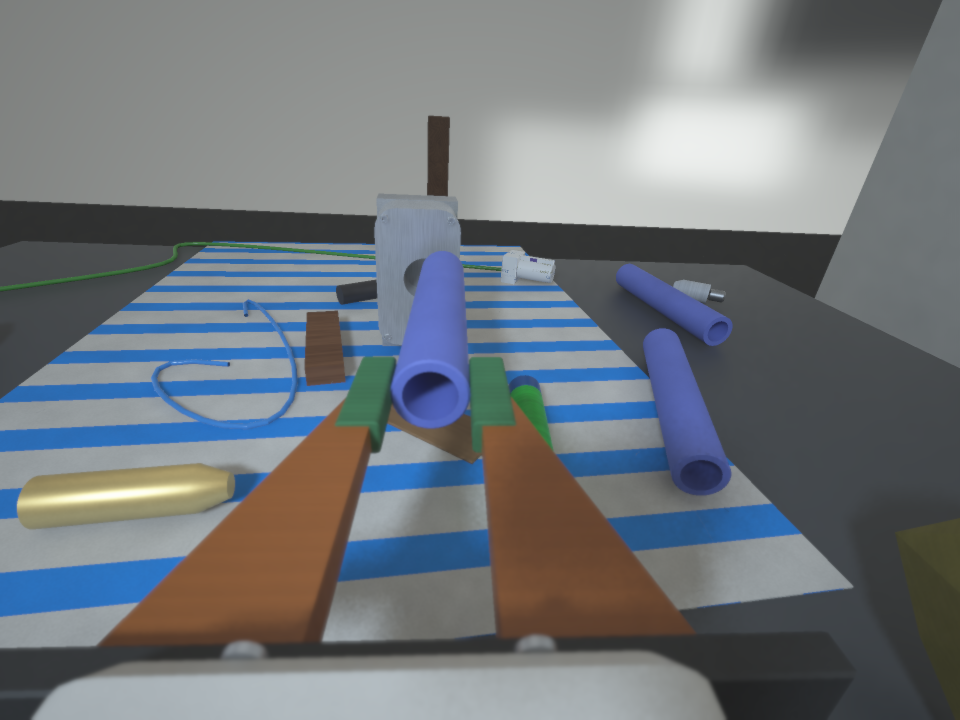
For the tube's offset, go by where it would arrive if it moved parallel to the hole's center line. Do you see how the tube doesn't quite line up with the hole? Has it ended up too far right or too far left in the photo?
It's ended up too far right.

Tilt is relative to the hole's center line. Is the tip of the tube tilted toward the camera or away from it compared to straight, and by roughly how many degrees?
Away from the camera, 2°

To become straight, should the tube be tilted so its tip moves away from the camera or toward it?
It should be tilted so its tip moves toward the camera.

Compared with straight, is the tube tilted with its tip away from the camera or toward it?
It's tilted with its tip away from the camera.

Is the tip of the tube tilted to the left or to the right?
The tip is tilted to the right.

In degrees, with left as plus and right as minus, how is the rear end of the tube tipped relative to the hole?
+4°

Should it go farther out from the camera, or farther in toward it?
Farther out from the camera, 6.4 mm.

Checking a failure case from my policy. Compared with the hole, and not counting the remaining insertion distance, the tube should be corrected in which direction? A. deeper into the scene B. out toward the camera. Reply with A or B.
A
